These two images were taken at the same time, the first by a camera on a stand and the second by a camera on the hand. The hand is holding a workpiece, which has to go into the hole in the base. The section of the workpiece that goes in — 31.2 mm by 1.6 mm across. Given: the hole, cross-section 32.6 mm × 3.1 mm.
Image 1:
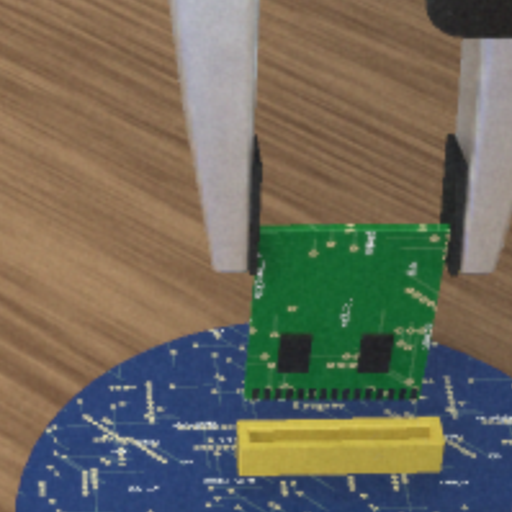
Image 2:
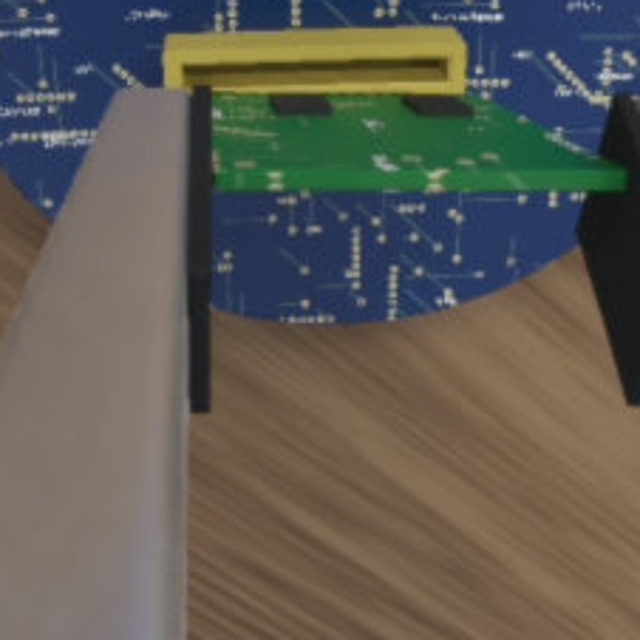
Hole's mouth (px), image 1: (340, 432)
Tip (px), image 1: (331, 397)
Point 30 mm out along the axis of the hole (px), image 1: (353, 309)
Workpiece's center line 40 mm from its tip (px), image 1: (349, 262)
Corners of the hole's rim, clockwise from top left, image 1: (249, 428), (429, 425), (431, 436), (251, 440)
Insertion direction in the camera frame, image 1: [0.05, 0.73, 0.68]
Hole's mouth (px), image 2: (316, 74)
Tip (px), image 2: (343, 98)
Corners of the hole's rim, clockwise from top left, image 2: (181, 66), (448, 59), (447, 82), (182, 90)
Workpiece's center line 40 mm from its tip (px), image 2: (405, 158)
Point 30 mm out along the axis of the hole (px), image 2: (341, 170)
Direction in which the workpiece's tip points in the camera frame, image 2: [-0.01, -0.21, 0.98]
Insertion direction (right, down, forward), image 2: [0.00, -0.42, 0.91]
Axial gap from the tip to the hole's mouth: 9 mm
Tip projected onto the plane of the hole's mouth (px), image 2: (335, 74)
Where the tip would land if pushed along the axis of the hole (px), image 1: (327, 432)
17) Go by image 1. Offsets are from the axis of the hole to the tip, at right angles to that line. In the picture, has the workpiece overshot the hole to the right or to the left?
It has overshot to the left.
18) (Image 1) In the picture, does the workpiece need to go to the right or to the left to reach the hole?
It needs to go to the right.
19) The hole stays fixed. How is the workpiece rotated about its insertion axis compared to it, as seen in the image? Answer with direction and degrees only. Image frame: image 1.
clockwise 2 degrees
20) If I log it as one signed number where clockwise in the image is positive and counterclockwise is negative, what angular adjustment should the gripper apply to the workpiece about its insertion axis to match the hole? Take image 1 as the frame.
-2°
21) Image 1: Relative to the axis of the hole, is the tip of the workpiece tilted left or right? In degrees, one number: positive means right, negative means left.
-1
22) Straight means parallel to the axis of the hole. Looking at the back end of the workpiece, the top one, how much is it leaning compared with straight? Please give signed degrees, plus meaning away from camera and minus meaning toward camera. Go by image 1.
-12°
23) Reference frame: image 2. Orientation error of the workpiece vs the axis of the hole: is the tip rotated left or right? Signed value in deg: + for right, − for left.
-5
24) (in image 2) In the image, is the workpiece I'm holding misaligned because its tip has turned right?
No
